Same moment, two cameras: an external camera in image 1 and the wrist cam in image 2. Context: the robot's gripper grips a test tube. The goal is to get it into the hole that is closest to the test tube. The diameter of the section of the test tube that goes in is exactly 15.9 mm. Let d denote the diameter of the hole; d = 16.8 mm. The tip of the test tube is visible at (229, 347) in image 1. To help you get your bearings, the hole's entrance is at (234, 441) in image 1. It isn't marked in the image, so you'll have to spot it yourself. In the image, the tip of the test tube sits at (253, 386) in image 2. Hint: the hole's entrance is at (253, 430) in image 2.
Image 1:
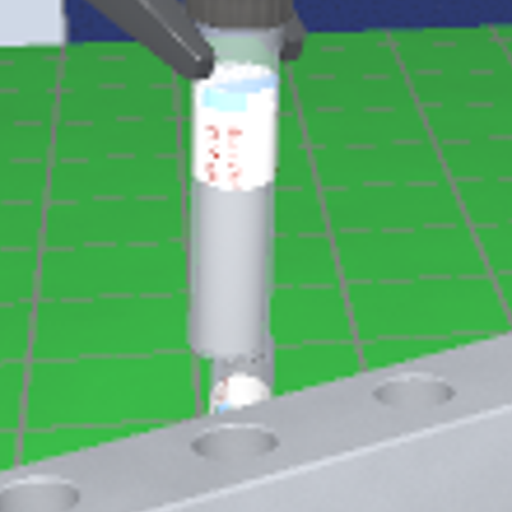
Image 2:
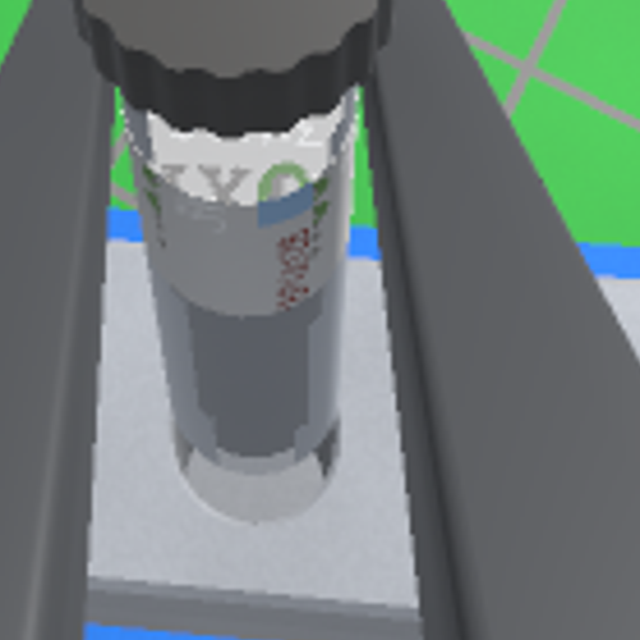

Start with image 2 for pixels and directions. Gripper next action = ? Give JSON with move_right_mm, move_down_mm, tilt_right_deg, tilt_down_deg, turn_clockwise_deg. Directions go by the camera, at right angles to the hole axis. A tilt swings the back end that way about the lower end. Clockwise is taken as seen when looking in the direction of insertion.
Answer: {"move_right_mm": 0.0, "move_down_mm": -0.1, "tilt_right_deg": 1, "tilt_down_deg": 7, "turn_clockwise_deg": 0}
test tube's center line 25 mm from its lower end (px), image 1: (232, 234)
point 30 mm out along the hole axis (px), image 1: (227, 304)
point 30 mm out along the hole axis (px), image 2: (253, 362)
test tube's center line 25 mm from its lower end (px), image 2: (248, 280)
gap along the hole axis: 20.8 mm
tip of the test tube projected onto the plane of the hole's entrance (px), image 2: (254, 431)
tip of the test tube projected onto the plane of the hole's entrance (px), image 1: (234, 441)

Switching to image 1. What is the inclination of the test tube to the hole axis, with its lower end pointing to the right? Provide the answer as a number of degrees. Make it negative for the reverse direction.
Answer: -4

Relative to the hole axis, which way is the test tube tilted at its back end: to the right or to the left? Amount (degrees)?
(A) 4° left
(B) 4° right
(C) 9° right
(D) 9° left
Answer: B
